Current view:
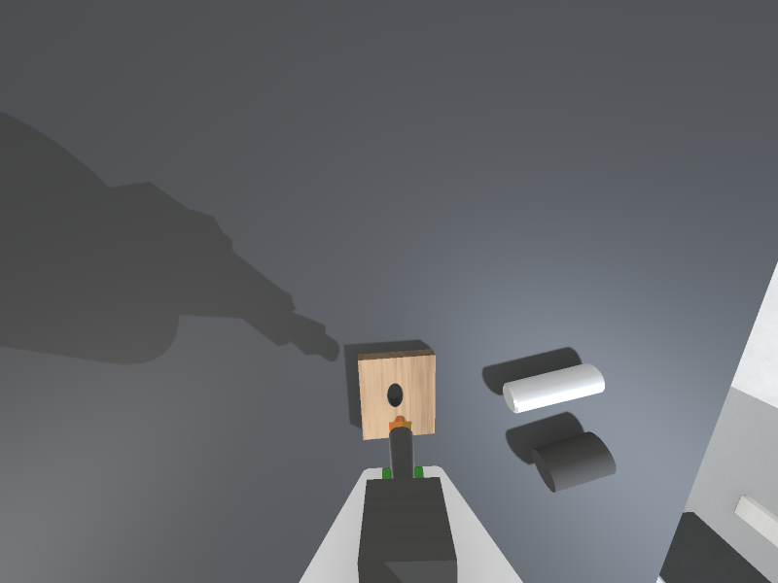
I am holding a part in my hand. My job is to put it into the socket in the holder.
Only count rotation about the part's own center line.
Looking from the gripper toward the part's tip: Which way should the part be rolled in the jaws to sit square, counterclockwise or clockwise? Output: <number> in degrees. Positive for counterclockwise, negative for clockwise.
0
